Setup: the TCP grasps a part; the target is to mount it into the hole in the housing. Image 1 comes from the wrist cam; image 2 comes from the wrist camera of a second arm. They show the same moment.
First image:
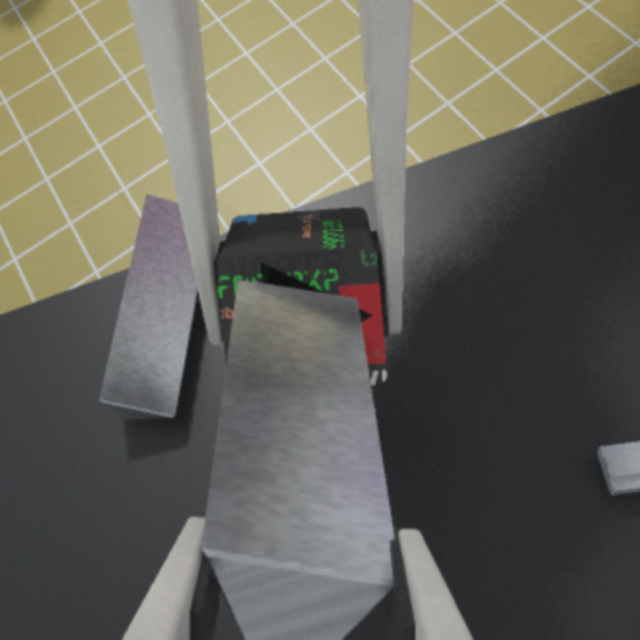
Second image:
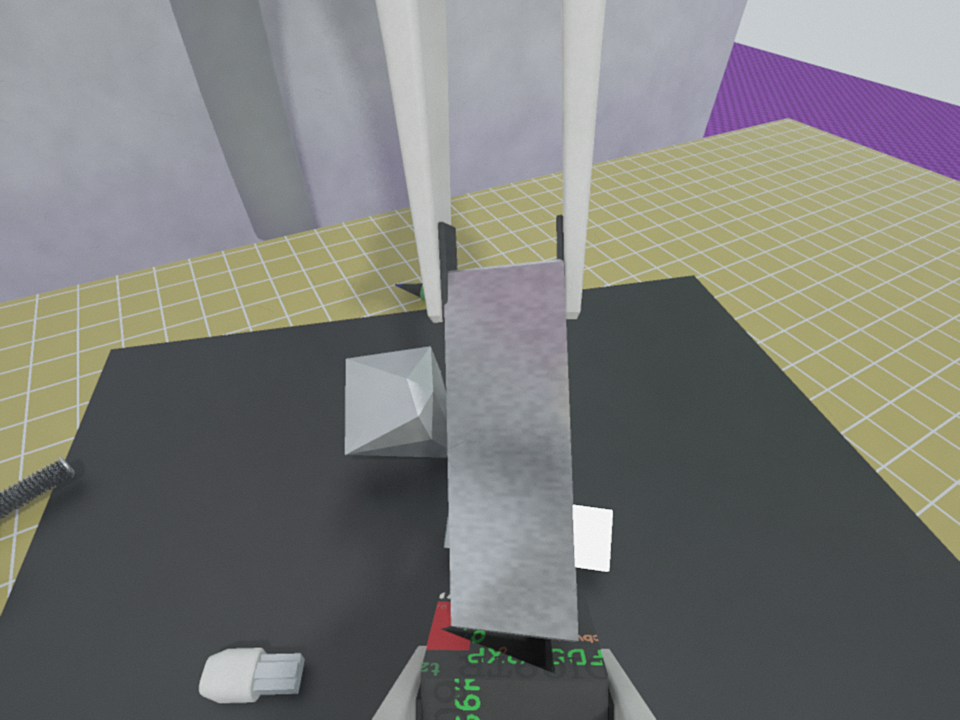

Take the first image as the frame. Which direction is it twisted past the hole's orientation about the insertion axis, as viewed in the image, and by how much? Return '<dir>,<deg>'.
counterclockwise,16
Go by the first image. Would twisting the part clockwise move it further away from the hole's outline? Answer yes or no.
No
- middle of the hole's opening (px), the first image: (301, 319)
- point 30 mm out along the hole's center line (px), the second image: (510, 489)
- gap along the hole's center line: 3.2 mm
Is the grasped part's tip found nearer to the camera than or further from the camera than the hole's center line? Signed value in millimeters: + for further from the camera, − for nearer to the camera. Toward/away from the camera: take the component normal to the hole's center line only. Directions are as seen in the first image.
-1.2
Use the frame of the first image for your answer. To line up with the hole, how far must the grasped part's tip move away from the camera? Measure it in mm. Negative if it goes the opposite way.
1.2
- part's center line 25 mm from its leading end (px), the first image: (292, 390)
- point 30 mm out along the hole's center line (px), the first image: (298, 386)
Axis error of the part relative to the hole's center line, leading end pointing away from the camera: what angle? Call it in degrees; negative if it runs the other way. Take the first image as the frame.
-7
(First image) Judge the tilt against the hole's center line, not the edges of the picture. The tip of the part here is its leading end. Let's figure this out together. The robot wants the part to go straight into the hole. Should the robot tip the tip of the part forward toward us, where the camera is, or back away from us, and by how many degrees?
Back away from us, 7 degrees.
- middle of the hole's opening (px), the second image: (512, 630)
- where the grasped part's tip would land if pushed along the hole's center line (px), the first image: (292, 313)
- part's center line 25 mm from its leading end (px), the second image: (517, 496)
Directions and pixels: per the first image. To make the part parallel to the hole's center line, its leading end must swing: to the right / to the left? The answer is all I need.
right
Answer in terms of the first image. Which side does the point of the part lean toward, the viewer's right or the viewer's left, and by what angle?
The viewer's left, 2°
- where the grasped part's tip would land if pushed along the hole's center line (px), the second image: (521, 634)
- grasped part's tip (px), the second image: (520, 619)
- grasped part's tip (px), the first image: (292, 319)
